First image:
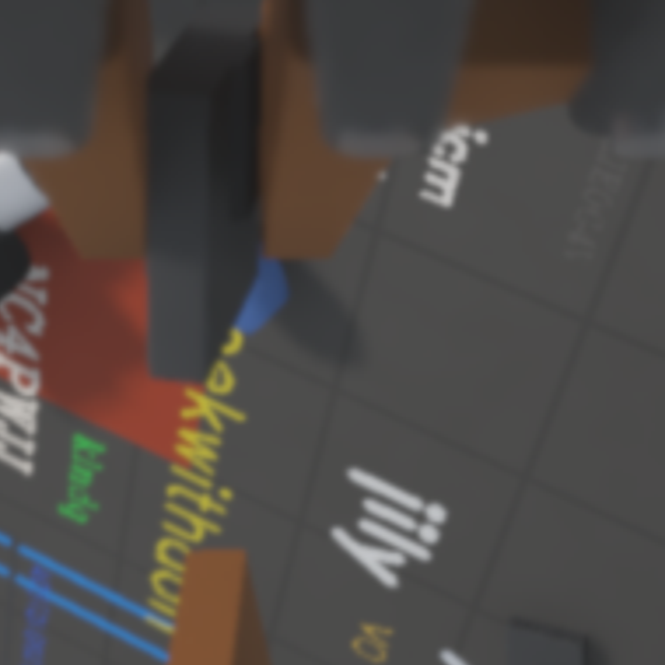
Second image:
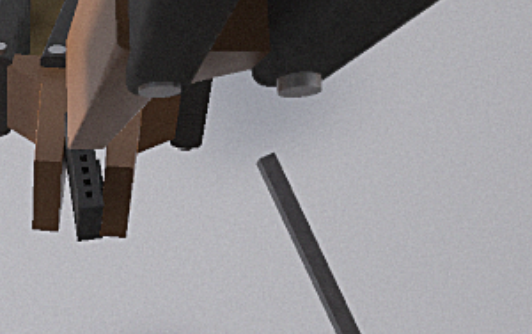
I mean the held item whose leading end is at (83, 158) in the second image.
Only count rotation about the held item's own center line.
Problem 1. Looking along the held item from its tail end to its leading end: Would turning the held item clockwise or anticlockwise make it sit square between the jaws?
Anticlockwise
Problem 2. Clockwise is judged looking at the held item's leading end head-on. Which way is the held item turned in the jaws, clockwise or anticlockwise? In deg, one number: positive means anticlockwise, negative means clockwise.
13
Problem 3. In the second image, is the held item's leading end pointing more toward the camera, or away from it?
Toward
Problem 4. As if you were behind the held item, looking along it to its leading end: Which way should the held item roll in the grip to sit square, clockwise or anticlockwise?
Anticlockwise
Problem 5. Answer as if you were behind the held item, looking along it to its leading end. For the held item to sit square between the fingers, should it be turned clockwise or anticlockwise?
Anticlockwise
